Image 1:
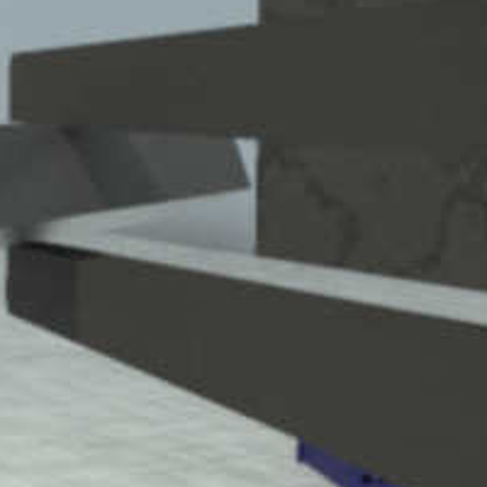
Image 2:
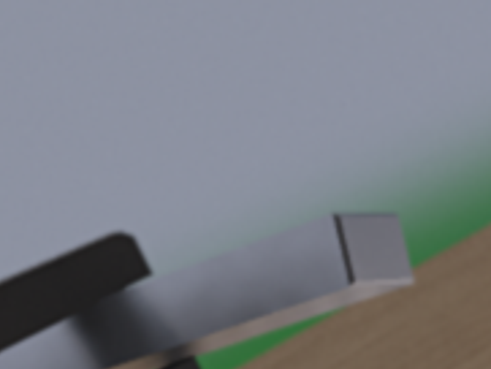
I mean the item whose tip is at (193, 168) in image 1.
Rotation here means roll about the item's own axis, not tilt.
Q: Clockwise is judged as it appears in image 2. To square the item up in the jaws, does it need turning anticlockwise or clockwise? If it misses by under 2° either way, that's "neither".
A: anticlockwise

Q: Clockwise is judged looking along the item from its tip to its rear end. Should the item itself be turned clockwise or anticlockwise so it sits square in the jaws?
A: anticlockwise

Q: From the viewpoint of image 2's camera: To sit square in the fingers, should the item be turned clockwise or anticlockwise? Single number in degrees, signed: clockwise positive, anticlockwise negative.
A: -21
